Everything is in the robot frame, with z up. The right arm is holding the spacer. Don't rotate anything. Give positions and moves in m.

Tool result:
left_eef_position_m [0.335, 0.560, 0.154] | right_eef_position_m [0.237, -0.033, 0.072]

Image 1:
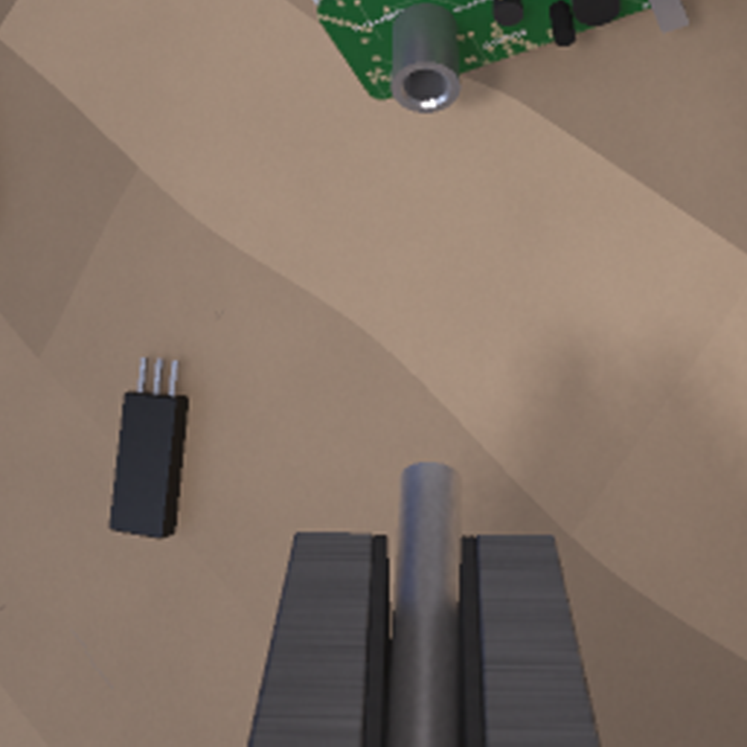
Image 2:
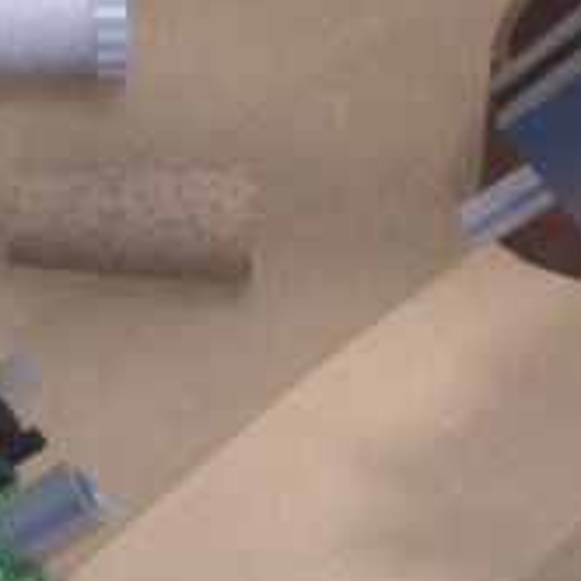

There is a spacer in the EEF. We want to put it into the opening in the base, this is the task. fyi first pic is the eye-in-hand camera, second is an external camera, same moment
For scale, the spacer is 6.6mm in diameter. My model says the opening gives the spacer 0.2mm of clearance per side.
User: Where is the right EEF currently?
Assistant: [0.237, -0.033, 0.072]
